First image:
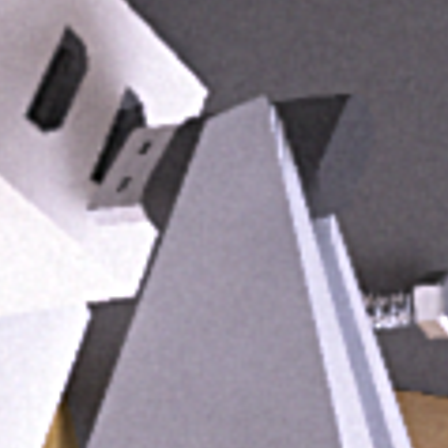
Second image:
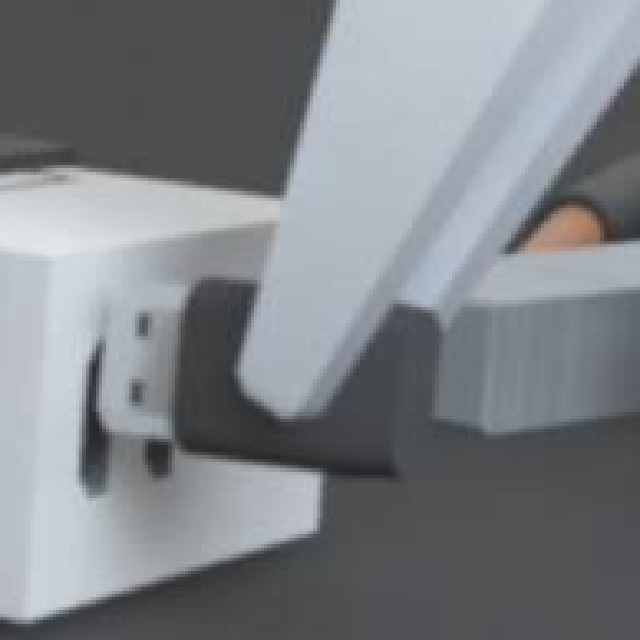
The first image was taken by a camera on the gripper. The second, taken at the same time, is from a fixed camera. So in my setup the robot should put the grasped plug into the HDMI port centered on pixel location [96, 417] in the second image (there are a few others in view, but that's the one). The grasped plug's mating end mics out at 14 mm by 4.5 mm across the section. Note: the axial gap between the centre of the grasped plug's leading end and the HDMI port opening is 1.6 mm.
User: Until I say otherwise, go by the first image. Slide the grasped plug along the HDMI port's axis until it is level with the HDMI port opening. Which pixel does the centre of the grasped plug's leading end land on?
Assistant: (108, 184)
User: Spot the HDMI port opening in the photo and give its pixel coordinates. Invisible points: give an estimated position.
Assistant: (122, 143)
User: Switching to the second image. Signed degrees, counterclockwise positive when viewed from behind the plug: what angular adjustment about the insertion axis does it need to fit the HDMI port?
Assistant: +7
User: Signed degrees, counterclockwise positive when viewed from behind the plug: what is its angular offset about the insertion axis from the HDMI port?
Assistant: -7
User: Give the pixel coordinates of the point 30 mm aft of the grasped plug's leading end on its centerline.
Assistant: (394, 391)
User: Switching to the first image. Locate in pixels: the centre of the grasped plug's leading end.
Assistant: (118, 182)
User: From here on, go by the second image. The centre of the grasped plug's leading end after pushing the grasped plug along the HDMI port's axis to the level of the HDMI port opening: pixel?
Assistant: (99, 352)
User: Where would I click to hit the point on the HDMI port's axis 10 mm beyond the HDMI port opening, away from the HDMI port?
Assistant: (190, 434)
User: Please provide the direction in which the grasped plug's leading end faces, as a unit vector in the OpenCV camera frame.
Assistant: [-0.85, -0.11, 0.52]
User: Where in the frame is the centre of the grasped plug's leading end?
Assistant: (115, 354)
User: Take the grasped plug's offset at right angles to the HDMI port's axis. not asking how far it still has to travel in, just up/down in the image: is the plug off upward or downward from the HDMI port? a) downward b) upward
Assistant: b
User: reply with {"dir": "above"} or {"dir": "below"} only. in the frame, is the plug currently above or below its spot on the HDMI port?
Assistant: {"dir": "above"}
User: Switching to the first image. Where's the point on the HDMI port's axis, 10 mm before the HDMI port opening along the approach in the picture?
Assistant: (182, 127)
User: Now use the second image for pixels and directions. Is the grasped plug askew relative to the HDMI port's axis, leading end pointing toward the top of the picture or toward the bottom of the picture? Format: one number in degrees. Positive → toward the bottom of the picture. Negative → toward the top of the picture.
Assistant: 2
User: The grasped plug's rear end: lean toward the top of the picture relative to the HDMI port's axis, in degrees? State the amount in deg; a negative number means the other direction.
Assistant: 2
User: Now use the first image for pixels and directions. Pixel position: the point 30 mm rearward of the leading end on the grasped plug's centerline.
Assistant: (329, 155)
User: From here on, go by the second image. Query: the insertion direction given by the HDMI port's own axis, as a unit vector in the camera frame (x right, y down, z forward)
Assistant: [-0.88, -0.15, 0.44]
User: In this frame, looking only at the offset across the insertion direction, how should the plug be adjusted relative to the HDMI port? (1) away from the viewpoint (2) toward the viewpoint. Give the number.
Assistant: 1
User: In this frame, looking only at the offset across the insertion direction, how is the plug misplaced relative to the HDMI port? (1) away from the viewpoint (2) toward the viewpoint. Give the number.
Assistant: 2
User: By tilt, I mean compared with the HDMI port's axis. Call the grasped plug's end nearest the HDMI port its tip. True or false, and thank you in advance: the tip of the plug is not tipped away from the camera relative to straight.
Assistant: False
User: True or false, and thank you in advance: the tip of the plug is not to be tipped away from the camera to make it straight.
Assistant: True
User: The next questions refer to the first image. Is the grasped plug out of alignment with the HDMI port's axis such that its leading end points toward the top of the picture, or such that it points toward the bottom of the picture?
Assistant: up
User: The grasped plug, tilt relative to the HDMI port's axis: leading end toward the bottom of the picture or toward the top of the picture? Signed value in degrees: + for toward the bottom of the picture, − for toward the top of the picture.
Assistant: -5
